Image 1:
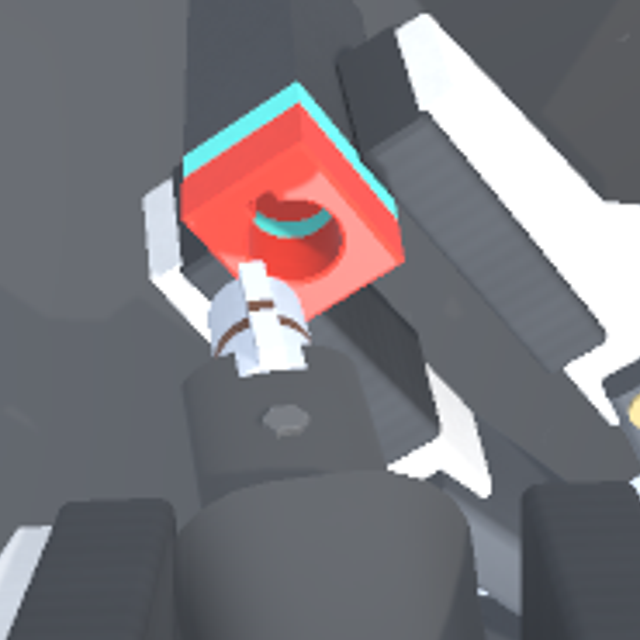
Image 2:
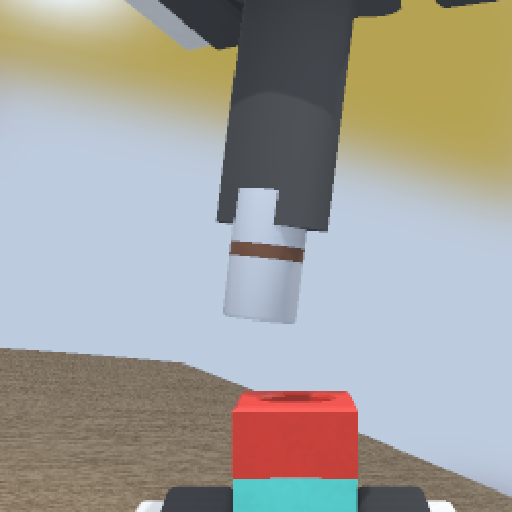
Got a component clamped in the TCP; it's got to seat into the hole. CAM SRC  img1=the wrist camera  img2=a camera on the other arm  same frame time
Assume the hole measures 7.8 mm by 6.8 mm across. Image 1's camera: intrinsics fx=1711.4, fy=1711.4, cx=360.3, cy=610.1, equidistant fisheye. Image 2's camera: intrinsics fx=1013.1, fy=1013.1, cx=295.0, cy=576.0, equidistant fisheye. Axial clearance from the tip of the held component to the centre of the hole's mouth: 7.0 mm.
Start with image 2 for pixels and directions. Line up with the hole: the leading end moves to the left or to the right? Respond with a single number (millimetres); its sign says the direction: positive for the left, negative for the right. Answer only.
-3.2
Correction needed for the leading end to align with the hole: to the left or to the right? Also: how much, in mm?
Right, 3.2 mm
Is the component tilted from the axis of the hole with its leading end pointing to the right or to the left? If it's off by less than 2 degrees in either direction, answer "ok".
Left
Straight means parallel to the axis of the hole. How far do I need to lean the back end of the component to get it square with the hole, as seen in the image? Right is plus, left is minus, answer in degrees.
-6.8°
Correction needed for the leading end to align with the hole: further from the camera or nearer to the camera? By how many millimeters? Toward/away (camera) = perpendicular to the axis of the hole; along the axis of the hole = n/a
Nearer, 0.8 mm
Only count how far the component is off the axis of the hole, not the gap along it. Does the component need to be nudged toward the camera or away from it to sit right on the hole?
Toward it
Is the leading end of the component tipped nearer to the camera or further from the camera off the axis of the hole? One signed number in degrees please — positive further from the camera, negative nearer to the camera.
0.3
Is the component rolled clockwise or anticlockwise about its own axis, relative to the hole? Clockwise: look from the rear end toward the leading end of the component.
Clockwise
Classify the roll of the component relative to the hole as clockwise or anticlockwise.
Clockwise
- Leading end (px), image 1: [254, 314]
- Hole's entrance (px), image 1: [294, 242]
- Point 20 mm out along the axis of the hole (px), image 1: [307, 417]
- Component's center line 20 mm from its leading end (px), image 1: [295, 488]
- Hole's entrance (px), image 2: [295, 398]
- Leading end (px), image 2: [259, 319]
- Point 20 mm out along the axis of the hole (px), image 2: [295, 172]
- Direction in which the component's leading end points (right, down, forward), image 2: [-0.12, 0.95, 0.29]
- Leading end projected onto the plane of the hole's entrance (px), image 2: [259, 397]
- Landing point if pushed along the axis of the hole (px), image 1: [252, 258]
